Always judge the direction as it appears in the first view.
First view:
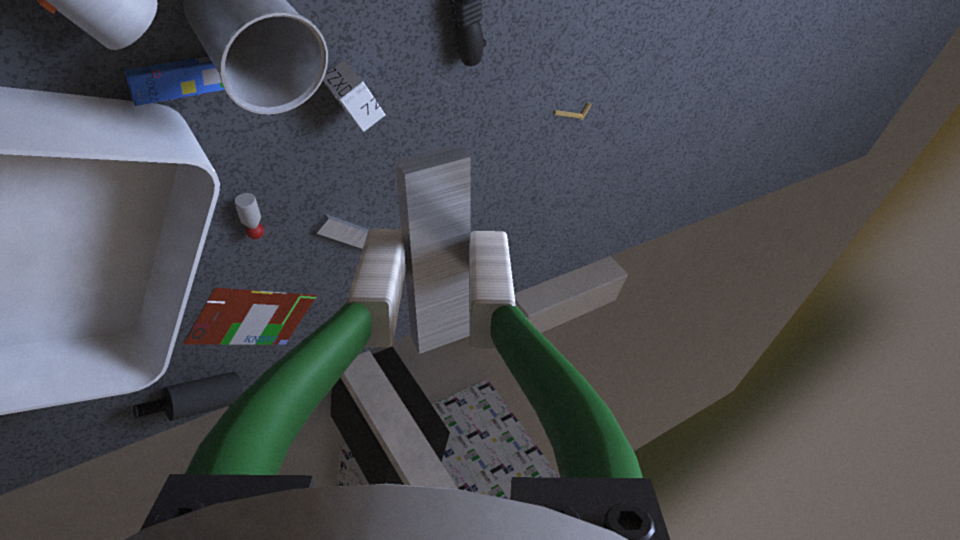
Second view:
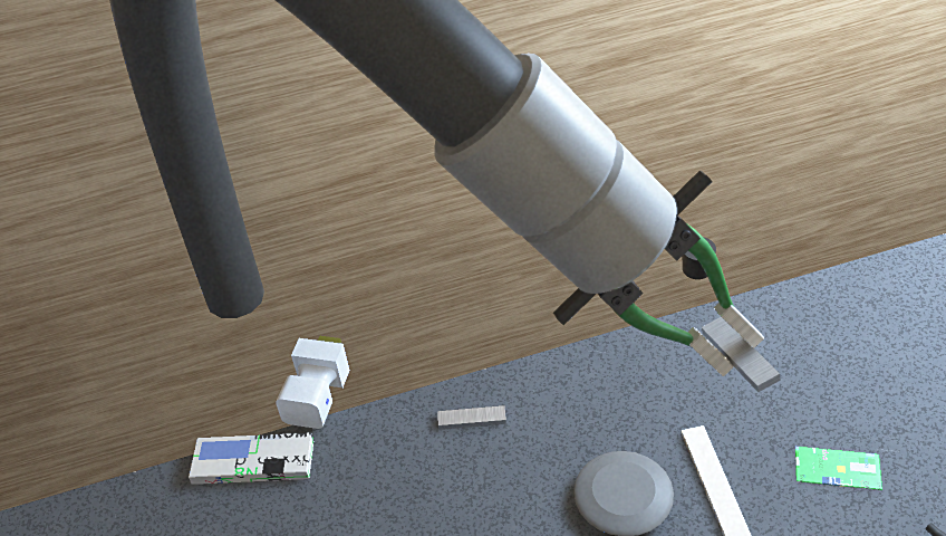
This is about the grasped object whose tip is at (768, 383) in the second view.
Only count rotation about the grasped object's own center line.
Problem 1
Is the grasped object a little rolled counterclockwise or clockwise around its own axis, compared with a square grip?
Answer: Counterclockwise
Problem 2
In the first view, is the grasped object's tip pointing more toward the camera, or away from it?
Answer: Away
